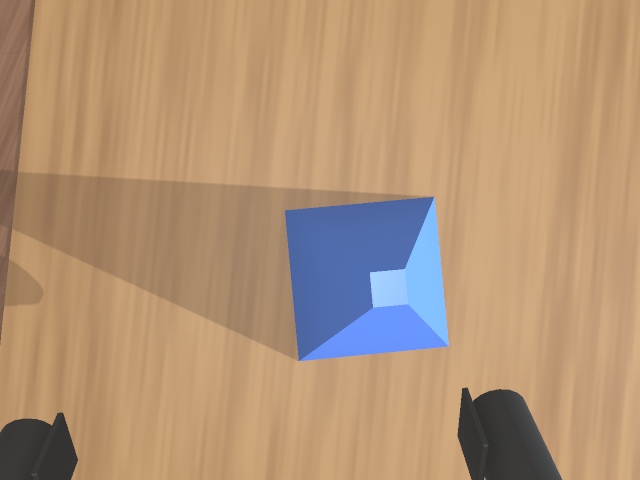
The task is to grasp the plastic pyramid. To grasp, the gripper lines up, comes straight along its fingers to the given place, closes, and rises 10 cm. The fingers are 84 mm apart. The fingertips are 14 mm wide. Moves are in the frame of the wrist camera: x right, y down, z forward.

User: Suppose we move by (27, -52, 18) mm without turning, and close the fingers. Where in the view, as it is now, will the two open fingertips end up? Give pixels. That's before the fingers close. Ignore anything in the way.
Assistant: (212, 198) and (552, 180)

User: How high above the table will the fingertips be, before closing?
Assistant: 37 mm

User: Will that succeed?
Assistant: No
